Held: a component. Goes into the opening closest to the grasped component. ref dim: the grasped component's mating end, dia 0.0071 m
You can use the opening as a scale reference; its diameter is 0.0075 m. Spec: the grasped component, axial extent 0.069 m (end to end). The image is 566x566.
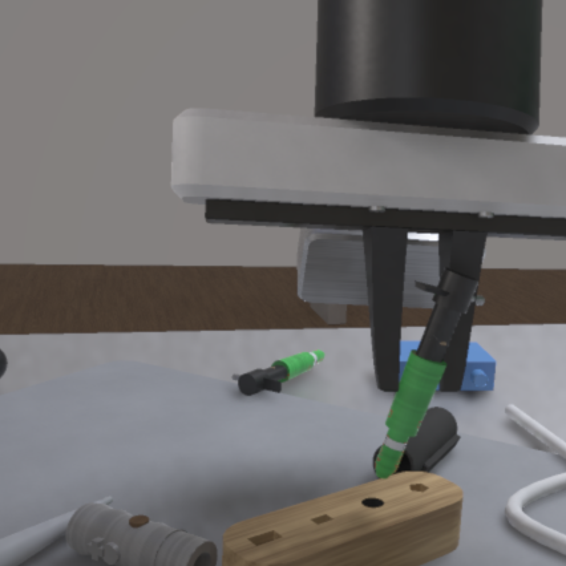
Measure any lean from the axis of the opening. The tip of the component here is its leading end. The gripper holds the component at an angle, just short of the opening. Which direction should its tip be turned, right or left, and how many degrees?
Right, 17 degrees
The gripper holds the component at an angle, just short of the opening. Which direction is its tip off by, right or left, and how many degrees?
Left, 17 degrees
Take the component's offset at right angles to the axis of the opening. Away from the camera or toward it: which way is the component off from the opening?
toward
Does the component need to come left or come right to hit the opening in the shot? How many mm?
Left, 2 mm
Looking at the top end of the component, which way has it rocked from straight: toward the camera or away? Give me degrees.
Away from the camera, 3°
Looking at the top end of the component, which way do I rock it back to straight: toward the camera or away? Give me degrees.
Toward the camera, 3°
